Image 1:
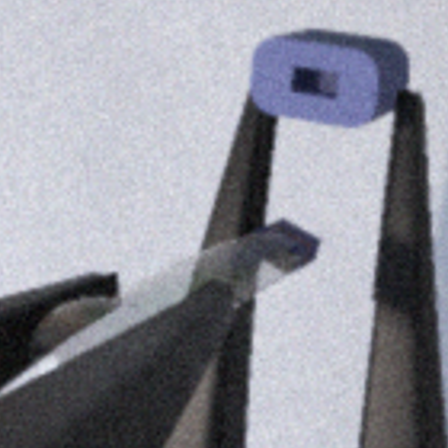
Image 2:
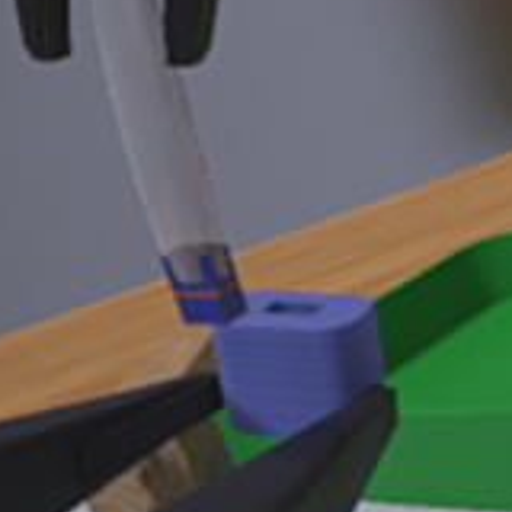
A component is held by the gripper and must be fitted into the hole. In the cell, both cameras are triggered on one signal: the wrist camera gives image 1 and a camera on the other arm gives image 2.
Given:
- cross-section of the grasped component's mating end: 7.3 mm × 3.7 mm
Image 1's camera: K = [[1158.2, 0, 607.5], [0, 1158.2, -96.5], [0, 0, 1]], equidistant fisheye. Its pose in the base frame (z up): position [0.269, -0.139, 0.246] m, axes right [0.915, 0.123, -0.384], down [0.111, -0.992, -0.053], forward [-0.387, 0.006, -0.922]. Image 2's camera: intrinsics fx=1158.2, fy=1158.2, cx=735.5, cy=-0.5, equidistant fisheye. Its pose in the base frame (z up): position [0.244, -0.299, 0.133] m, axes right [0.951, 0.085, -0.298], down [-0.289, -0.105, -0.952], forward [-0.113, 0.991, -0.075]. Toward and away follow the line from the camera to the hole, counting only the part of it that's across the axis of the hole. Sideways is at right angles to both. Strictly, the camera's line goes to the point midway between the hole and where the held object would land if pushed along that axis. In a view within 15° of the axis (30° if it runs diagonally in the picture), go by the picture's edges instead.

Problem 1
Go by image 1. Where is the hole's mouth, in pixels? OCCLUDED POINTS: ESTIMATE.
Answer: (314, 82)

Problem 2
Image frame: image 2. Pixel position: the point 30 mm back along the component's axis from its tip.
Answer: (136, 53)

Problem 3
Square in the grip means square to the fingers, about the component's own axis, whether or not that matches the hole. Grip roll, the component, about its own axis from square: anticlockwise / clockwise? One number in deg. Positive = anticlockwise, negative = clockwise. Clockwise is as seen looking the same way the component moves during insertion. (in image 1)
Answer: -23

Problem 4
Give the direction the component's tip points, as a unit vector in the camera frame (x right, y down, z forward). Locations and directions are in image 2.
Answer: [0.21, 0.97, 0.14]

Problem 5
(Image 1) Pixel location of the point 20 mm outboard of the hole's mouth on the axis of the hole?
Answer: (261, 100)

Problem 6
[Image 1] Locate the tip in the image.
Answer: (300, 238)

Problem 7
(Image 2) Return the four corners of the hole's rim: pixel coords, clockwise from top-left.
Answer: (260, 312), (273, 301), (326, 304), (313, 315)

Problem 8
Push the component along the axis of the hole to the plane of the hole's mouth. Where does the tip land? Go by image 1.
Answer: (317, 227)

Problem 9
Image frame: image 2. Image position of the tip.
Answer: (216, 318)

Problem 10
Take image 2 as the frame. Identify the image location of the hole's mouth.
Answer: (293, 308)

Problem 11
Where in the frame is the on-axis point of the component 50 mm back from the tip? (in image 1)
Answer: (78, 344)

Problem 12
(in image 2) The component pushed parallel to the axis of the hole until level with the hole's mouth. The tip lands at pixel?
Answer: (227, 379)

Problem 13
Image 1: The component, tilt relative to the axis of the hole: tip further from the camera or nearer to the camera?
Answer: nearer

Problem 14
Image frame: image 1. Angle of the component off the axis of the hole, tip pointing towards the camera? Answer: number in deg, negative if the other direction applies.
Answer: 9

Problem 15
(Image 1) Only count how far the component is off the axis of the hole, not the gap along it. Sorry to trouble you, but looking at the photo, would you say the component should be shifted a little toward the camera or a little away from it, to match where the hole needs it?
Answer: toward

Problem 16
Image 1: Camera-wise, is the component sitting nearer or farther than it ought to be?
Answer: farther

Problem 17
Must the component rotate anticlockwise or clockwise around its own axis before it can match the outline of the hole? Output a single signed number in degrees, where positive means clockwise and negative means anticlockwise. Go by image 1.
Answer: -15

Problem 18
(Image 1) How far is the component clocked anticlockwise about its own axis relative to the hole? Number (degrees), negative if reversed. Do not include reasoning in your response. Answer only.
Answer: -15

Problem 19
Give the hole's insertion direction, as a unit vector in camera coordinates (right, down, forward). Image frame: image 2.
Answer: [0.04, 0.99, 0.10]
